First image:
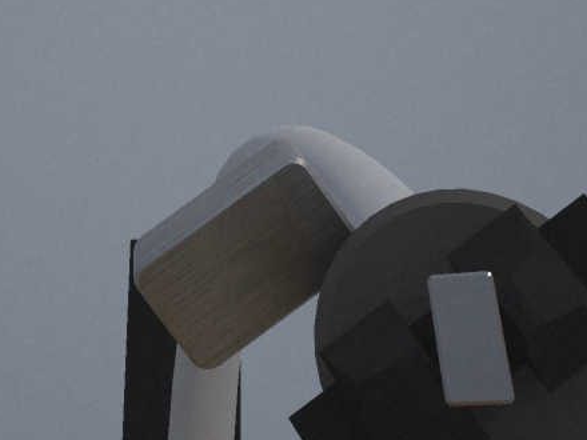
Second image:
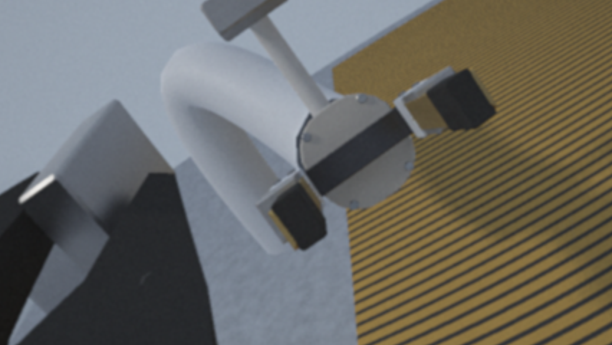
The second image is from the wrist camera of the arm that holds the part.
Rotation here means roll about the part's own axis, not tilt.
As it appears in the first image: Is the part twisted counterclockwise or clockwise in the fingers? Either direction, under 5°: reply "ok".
Clockwise
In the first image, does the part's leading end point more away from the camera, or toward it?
Toward
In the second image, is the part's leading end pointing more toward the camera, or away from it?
Away
